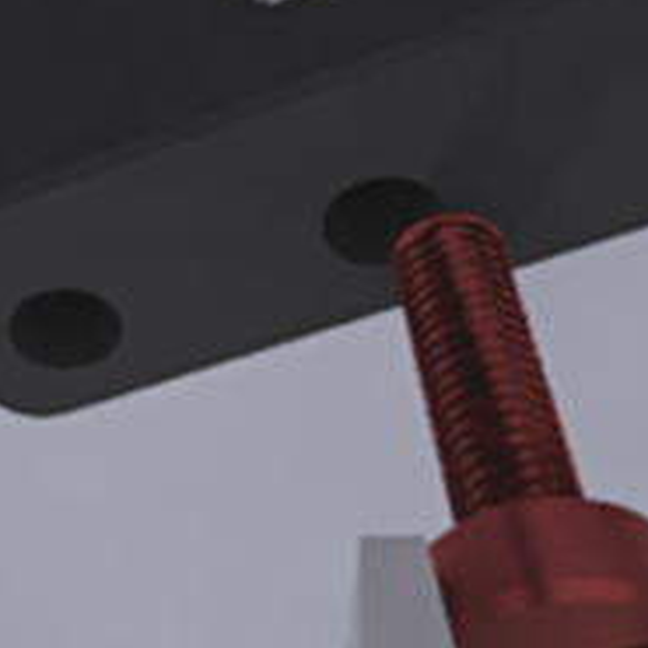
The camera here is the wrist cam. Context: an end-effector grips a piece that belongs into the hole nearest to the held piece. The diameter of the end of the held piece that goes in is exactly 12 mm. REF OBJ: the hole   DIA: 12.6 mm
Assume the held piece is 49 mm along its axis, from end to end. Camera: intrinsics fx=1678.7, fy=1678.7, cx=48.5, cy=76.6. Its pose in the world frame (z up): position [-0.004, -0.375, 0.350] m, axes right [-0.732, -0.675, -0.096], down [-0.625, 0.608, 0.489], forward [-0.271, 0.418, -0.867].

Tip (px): x=446, y=250
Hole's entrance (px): x=383, y=222
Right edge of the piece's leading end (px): x=501, y=238
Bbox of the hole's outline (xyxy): [321, 176, 444, 266]
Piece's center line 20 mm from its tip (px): x=487, y=397
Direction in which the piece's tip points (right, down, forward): [-0.01, -0.62, 0.79]
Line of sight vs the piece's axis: 46 degrees

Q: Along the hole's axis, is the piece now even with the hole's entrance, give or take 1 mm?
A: Yes
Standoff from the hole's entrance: 0.2 mm
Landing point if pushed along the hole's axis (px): x=445, y=249

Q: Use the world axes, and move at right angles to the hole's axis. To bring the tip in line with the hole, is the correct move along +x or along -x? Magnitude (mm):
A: 7.7 mm +x

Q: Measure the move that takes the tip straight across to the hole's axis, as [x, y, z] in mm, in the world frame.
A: [7.7, 1.9, 1.2]

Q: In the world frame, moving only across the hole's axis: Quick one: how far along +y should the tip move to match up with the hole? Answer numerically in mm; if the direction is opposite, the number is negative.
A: 1.9

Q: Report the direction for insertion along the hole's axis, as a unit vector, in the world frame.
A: [0.17, -0.05, -0.98]

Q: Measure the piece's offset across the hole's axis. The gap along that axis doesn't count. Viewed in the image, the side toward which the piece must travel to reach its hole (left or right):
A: Left

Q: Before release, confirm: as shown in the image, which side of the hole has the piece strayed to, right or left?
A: Right

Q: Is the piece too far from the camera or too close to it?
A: Too far from the camera, by 5.7 mm.
